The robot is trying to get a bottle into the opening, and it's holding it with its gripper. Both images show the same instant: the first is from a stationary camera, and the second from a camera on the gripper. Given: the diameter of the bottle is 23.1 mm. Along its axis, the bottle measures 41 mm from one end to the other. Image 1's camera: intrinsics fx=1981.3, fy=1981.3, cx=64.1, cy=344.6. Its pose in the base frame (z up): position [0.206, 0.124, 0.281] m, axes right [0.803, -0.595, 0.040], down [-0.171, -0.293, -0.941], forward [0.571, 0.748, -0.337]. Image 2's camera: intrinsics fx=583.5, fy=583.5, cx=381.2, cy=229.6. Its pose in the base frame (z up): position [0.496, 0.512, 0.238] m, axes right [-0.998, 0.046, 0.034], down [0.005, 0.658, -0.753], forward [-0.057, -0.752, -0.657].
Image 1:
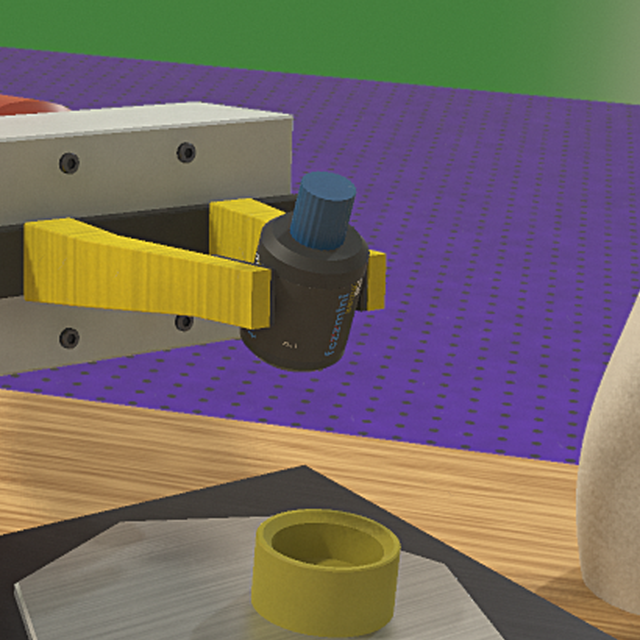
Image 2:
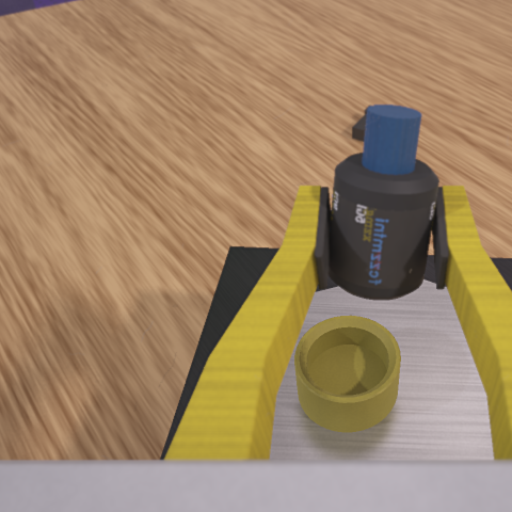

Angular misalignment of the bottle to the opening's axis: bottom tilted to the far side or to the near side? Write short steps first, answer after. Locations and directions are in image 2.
Bottom at (374, 278)
30 mm back along its center line: (388, 159)
If it were straight, that would be at (378, 176)
The difference has a component of 22.3 px to the far side
At about 2.74 px/mm, that's 22.3 / 2.74 = 8.1 mm
Its back end leans asin(8.1 / 30) = 16° that way, so its bottom points to the near side
Answer: near side

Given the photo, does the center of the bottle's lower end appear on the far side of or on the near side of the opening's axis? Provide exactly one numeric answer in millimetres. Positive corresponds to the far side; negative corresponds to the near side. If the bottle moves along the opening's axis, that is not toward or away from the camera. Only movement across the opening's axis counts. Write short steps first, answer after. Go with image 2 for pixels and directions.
Image 2: bottom at (374, 278), opening at (347, 355)
Image 1: bottom at (290, 346), opening at (328, 538)
Let g be the gap along the axis, d the offset away from image 2's camera, and s the offset to the right in image 2
s ≈ 6.8 mm
In image 2 it looks 17.7 mm out along the axis: 0.6 g + 0.8 d - 0.03 s = 17.7
In image 1 it looks 40.3 mm out along the axis: 0.91 g - 0.3 d - 0.29 s = 40.3
Solving: g = 43.2 mm, d = -10.0 mm
Answer: -10.0

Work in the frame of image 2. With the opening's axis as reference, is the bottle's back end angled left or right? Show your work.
Bottom at (374, 278)
30 mm back along its center line: (388, 159)
If it were straight, that would be at (378, 176)
The difference has a component of 11.4 px right
At about 4.74 px/mm, that's 11.4 / 4.74 = 2.4 mm
Its back end leans asin(2.4 / 30) = 5° that way, so its bottom points left
Answer: right

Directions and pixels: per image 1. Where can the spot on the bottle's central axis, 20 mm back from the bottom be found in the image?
(308, 269)

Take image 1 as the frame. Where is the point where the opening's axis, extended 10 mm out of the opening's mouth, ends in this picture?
(332, 497)

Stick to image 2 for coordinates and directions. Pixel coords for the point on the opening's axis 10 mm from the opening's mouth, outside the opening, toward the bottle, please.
(347, 334)

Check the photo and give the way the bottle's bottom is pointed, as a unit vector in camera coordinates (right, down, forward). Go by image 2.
[-0.11, 0.90, 0.42]

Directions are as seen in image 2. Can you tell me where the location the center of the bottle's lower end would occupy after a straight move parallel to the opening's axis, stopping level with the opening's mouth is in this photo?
(370, 384)

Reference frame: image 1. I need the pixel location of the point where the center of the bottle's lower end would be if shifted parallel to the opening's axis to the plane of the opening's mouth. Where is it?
(275, 528)
